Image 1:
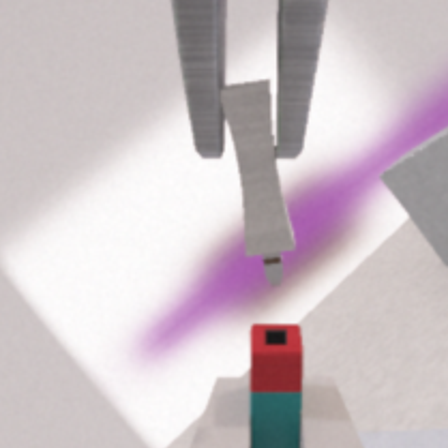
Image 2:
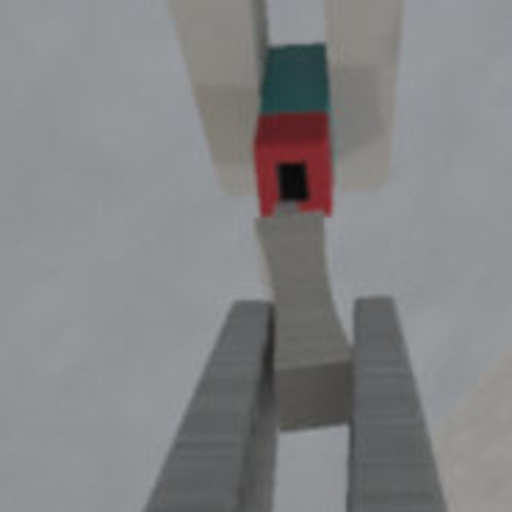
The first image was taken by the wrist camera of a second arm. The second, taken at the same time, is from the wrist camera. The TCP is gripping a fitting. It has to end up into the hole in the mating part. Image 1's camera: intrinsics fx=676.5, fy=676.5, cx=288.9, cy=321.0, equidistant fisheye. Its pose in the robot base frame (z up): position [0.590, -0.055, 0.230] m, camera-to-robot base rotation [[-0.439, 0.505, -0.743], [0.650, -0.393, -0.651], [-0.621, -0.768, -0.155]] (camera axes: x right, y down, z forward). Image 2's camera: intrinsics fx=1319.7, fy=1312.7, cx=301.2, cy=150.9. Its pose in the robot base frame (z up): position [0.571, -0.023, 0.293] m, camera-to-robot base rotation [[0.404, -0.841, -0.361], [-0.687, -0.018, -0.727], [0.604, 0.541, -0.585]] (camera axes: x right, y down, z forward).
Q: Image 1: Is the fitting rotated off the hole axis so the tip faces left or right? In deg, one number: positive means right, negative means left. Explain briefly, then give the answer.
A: Tip at (276, 283)
20 mm back along its center line: (254, 141)
If it were straight, that would be at (278, 140)
The difference has a component of 24.0 px left
At about 7.82 px/mm, that's 24.0 / 7.82 = 3.1 mm
Its back end leans asin(3.1 / 20) = 9° that way, so its tip points right
Final answer: 9

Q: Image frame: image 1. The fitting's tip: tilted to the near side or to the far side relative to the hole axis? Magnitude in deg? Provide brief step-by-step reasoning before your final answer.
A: If it were straight, the fitting would be seen about 67° from end-on
It's seen about 68° from end-on
Its back end leans 68 - 67 = 1° to the far side, so its tip points to the near side
Final answer: 1 deg to the near side

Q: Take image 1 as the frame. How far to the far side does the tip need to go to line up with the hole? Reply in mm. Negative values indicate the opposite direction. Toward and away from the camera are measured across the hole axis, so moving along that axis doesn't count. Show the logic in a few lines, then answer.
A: Image 1: tip at (276, 283), hole at (276, 337)
Image 2: tip at (285, 211), hole at (292, 182)
Let g be the gap along the axis, d the offset away from image 1's camera, and s the offset to the right in image 1
s ≈ 0.0 mm
In image 1 it looks 7.4 mm out along the axis: 0.88 g + 0.47 d = 7.4
In image 2 it looks 2.8 mm out along the axis: 0.52 g + 0.84 d + 0.13 s = 2.8
Solving: g = 9.9 mm, d = -2.8 mm
Final answer: 2.8

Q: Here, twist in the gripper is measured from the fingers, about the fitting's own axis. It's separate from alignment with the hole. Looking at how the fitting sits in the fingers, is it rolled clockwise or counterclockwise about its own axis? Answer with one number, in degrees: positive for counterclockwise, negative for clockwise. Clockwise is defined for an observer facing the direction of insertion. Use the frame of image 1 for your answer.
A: 0
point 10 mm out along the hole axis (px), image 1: (276, 274)
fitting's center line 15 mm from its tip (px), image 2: (301, 303)
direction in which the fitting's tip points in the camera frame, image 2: [-0.10, -0.50, 0.86]
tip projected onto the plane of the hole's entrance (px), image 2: (291, 160)
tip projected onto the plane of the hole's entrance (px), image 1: (275, 346)

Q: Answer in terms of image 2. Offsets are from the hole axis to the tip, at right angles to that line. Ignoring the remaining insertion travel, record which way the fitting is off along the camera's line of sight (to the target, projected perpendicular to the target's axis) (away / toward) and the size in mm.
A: Toward, 2.7 mm

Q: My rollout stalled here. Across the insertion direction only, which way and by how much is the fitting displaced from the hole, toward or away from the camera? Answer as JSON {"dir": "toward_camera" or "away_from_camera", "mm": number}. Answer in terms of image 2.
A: {"dir": "toward_camera", "mm": 2.7}
